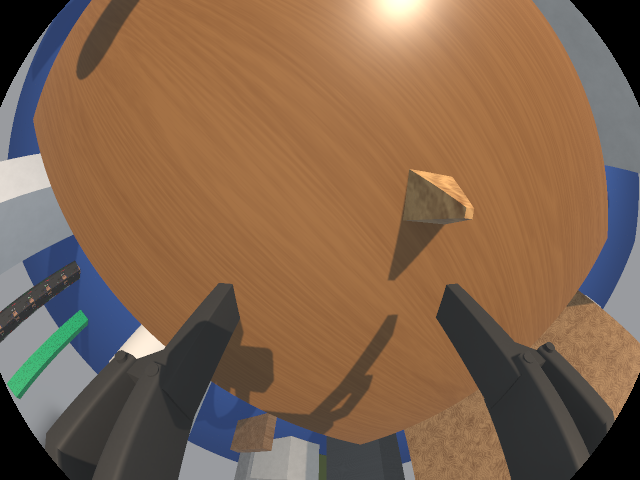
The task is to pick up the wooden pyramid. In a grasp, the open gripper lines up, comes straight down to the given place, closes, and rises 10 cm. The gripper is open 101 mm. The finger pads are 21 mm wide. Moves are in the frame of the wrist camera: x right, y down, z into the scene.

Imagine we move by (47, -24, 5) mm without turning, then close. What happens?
The fingers miss it, and close on air.

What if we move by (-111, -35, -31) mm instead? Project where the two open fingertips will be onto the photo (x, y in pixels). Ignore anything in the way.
(68, 230) and (175, 228)

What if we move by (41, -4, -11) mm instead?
(321, 304) and (508, 290)
